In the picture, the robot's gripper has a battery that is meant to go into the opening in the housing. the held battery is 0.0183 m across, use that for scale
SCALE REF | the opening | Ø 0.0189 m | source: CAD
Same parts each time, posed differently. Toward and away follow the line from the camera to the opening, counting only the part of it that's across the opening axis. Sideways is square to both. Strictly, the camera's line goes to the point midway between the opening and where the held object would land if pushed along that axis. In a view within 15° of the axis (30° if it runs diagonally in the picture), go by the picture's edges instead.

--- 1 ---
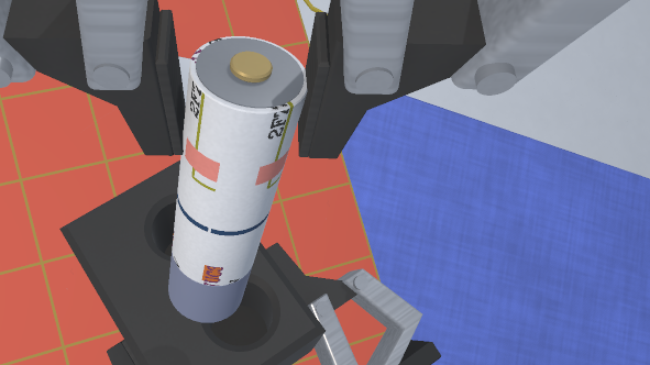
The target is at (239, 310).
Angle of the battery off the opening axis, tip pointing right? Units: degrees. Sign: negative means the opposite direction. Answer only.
-8.4
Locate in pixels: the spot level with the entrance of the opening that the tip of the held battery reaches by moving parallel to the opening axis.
(209, 311)
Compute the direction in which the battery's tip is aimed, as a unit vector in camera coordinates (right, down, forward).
[-0.14, 0.60, 0.79]
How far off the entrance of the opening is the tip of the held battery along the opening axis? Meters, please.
Can't tell exactly when looking along the axis: probably 0.0180 to 0.0340 m. A side view would help.

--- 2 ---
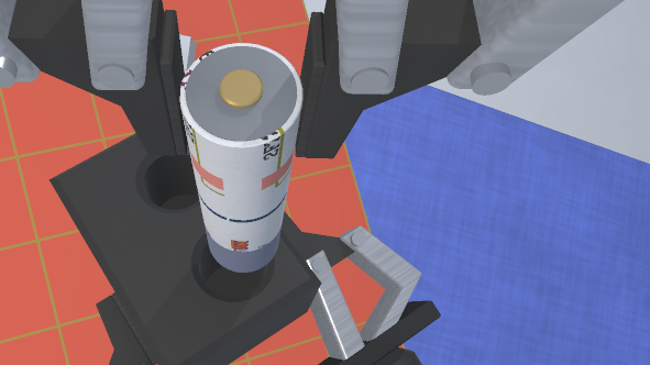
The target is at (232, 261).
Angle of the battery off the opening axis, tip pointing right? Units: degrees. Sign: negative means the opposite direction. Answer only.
1.1
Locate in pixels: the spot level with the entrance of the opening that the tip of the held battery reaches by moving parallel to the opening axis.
(243, 251)
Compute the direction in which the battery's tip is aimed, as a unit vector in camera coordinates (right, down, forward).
[0.02, 0.36, 0.93]
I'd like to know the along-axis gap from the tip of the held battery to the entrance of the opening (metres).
0.0092

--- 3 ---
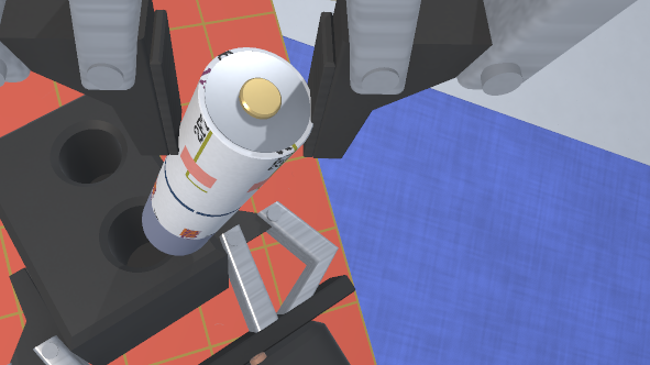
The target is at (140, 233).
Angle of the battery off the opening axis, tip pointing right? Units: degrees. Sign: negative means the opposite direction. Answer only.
-13.1
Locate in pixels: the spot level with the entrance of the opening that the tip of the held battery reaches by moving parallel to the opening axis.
(181, 236)
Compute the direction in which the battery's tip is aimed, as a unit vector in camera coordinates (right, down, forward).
[-0.28, 0.27, 0.92]
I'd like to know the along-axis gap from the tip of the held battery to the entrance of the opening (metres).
0.0104

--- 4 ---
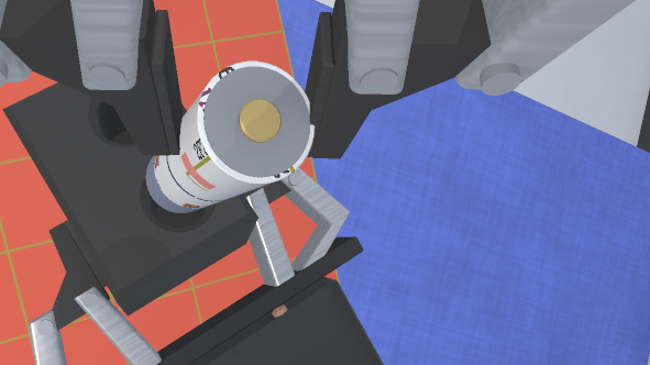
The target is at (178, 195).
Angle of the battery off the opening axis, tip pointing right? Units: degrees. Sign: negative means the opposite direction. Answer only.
-10.0
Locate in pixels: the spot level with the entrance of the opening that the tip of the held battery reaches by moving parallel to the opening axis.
(180, 201)
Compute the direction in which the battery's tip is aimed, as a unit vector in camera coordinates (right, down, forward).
[-0.27, 0.05, 0.96]
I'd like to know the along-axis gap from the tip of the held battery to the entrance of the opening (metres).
0.0186

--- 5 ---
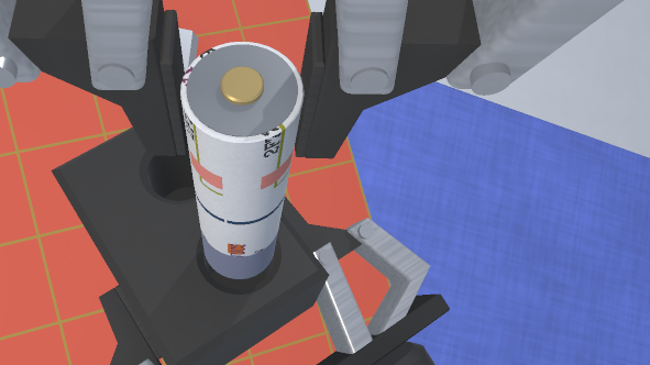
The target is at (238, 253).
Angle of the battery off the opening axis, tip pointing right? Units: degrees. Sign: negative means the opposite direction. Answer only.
0.0
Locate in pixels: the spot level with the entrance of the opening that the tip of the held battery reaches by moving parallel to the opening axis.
(239, 253)
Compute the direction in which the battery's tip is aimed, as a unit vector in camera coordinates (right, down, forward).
[0.01, 0.39, 0.92]
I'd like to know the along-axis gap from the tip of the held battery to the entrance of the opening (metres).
0.0055

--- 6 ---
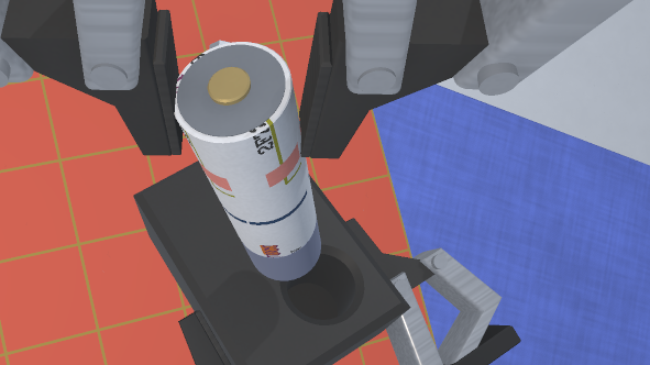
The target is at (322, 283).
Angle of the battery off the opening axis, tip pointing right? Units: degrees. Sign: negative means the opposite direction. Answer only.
11.4
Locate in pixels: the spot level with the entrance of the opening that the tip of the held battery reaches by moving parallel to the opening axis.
(281, 262)
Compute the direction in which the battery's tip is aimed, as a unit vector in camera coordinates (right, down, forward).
[0.21, 0.40, 0.89]
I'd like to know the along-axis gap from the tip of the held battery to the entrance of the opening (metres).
0.0122

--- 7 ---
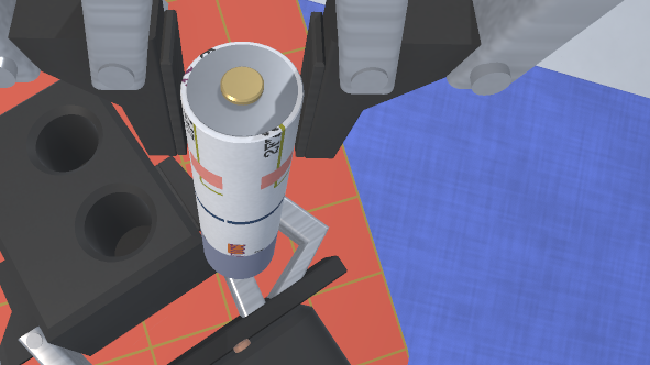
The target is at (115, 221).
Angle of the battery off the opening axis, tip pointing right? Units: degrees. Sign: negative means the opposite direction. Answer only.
-6.1
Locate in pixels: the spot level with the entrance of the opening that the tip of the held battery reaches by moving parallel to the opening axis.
(239, 247)
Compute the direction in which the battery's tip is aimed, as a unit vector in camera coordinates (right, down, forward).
[0.01, 0.39, 0.92]
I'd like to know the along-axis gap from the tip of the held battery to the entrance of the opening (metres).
0.0012
